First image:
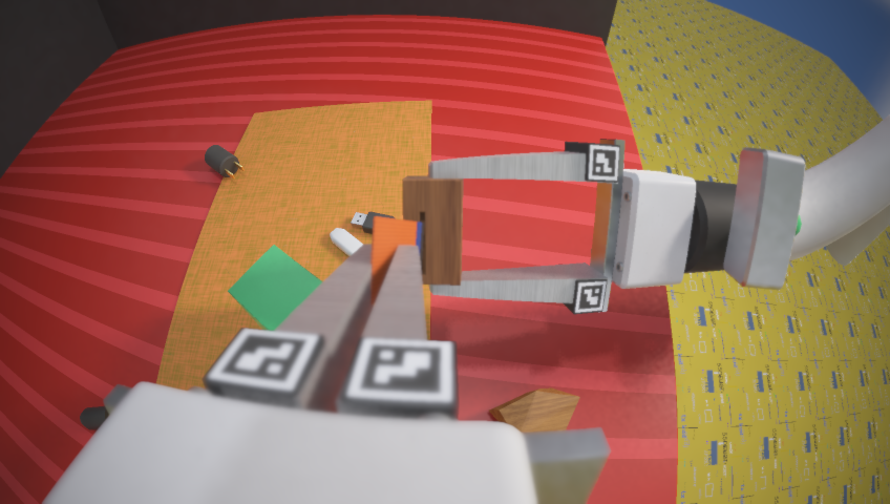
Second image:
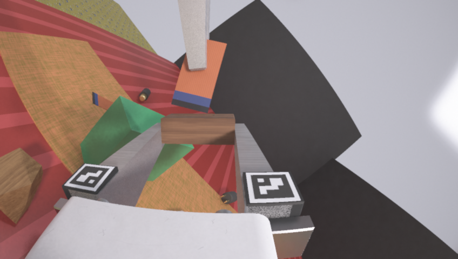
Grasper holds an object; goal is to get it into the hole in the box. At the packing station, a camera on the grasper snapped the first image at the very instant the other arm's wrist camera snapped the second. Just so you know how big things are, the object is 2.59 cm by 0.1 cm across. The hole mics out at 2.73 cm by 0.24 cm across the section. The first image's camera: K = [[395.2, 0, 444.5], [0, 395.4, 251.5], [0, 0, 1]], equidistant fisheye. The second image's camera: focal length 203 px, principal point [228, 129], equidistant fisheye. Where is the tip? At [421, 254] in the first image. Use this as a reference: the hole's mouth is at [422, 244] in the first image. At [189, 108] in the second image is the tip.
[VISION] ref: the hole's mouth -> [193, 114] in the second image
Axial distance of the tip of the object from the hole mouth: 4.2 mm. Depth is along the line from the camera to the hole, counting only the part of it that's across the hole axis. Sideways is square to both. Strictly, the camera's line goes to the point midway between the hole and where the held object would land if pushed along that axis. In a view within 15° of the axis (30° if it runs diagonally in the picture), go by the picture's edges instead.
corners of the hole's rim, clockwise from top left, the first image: [419, 212], [425, 212], [425, 275], [419, 274]
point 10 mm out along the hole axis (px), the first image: [419, 250]
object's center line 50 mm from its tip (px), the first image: [372, 261]
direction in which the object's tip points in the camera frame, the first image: [0.22, -0.03, 0.97]
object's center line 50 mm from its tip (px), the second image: [208, 41]
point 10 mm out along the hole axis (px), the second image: [193, 100]
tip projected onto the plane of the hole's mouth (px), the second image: [189, 114]
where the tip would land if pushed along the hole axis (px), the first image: [422, 251]
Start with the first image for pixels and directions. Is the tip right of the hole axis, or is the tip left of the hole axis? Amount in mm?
right, 1 mm
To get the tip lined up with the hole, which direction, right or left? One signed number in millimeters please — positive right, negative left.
-1
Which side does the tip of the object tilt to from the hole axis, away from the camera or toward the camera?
away
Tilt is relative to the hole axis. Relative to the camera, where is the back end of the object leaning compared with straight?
Toward the camera
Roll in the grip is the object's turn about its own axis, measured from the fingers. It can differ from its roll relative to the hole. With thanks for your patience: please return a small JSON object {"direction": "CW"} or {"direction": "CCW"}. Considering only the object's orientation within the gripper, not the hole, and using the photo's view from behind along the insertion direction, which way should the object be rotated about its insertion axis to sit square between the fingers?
{"direction": "CCW"}
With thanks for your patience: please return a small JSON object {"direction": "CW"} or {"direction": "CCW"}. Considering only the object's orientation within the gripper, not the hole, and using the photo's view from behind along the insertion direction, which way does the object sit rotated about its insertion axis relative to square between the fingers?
{"direction": "CW"}
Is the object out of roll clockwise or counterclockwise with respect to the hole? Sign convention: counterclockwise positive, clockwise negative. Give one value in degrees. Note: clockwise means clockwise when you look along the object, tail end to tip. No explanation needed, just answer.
-2
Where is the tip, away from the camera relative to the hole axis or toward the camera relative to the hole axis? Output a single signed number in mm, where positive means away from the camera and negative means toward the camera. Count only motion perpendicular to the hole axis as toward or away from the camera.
3
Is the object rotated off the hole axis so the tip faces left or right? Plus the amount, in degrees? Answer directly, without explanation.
right, 14°
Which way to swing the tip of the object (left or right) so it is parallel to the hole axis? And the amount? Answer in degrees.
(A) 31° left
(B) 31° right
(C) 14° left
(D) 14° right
C
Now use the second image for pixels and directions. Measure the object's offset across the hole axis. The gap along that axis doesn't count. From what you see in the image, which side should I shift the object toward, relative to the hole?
The right
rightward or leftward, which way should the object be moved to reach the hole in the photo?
rightward
